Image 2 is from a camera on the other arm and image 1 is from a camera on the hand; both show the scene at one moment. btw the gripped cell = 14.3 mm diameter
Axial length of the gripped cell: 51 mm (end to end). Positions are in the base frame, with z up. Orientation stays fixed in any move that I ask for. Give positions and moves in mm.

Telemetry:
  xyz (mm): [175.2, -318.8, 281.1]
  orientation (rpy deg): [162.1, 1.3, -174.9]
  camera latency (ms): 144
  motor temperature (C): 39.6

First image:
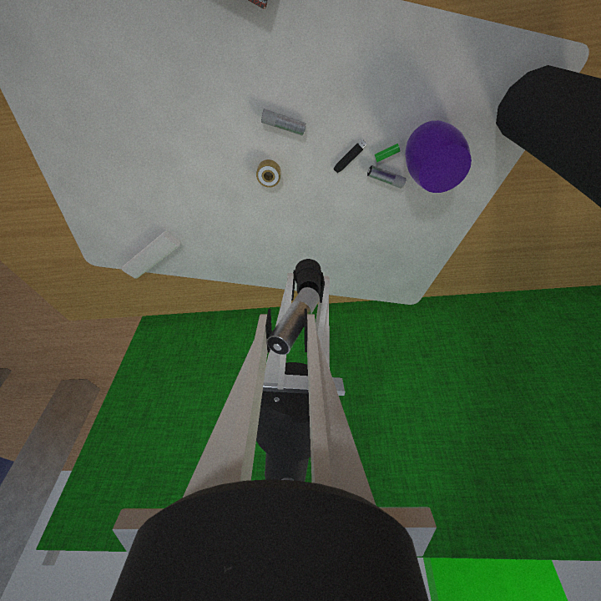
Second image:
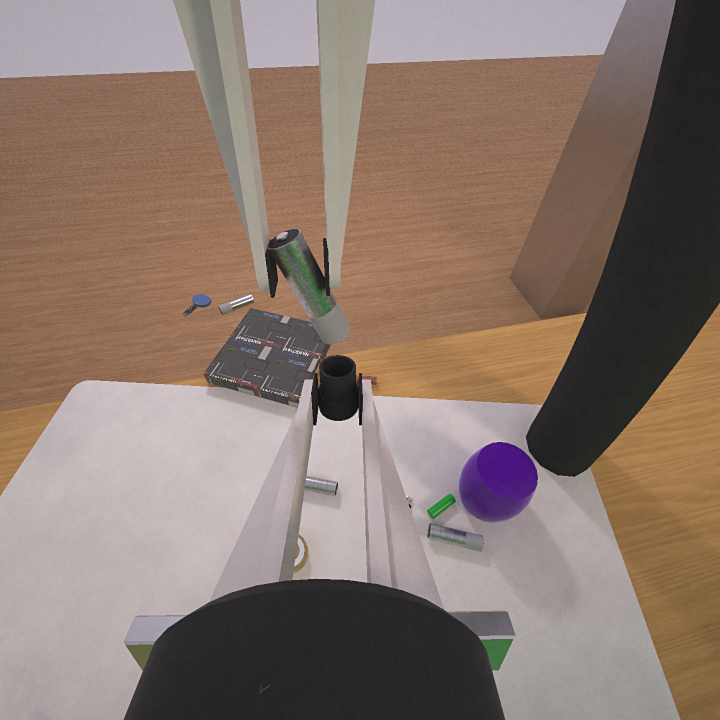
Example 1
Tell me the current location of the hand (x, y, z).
[175.2, -318.8, 281.1]
